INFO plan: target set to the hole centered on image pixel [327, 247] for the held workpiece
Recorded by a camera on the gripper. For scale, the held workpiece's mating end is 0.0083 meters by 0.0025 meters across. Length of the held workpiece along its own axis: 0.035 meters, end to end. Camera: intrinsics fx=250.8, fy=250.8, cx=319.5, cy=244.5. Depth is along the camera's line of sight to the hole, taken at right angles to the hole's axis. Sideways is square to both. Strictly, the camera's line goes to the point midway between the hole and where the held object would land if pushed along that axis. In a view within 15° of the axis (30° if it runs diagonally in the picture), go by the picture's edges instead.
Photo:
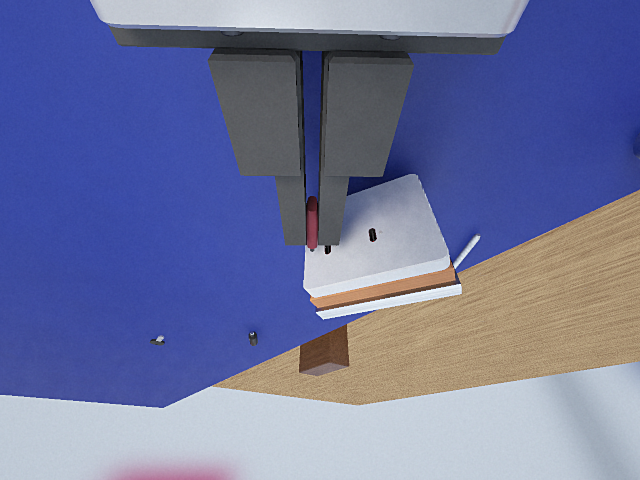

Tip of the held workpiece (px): [312, 246]
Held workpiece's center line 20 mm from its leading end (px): [312, 223]
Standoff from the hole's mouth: 1.8 mm
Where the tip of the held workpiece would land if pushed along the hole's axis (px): [313, 247]
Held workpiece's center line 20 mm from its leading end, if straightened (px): [295, 224]
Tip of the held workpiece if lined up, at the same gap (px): [326, 245]

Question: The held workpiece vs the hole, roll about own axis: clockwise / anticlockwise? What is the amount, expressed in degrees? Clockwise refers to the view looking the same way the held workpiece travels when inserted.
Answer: 0 degrees

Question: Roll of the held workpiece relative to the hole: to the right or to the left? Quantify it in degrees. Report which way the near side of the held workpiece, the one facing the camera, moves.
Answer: 0 degrees

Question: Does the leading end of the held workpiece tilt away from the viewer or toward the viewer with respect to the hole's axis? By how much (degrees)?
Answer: 17 degrees away

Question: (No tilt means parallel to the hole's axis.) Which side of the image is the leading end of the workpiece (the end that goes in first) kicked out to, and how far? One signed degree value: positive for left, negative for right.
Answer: 21°

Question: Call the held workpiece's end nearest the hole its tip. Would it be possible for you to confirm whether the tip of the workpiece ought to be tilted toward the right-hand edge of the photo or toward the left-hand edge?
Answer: It ought to be tilted toward the right-hand edge.

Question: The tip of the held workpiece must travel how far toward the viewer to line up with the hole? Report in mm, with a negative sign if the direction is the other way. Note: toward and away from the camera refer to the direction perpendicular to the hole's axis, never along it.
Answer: 6.7

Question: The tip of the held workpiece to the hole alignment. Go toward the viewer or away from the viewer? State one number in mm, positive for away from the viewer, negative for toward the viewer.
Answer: -6.7
